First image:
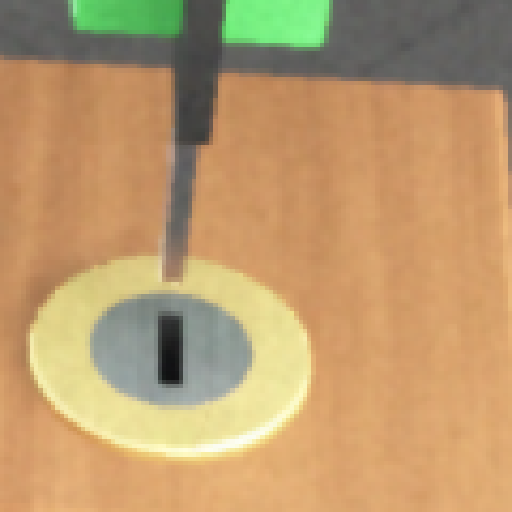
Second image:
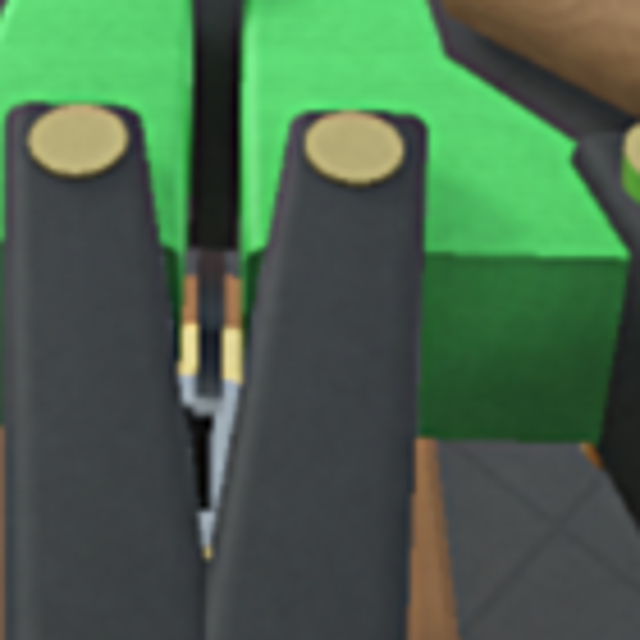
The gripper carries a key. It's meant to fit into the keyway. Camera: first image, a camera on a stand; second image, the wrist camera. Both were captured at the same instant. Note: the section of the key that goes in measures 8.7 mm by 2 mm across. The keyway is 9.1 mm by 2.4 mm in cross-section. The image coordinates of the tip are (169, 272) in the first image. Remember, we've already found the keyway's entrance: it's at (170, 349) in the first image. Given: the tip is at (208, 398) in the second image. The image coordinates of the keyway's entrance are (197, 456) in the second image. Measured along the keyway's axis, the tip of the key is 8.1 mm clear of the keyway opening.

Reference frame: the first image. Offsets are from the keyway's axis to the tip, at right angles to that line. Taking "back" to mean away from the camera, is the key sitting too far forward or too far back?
too far back
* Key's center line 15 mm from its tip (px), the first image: (183, 146)
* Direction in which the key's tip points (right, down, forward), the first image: [-0.08, 0.69, 0.72]
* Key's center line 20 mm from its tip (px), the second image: (214, 187)
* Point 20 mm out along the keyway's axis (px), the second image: (201, 260)
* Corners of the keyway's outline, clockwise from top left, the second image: (184, 404), (214, 405), (212, 512), (179, 511)
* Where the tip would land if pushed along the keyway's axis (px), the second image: (207, 474)
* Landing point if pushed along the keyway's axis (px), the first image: (162, 338)
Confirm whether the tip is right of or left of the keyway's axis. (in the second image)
Right
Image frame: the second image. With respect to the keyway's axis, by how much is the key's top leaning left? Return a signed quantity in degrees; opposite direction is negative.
0
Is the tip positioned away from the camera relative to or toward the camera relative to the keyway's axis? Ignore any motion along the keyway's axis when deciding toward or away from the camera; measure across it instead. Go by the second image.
Toward
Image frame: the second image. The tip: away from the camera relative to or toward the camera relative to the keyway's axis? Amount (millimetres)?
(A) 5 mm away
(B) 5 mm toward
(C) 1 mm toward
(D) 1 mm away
C
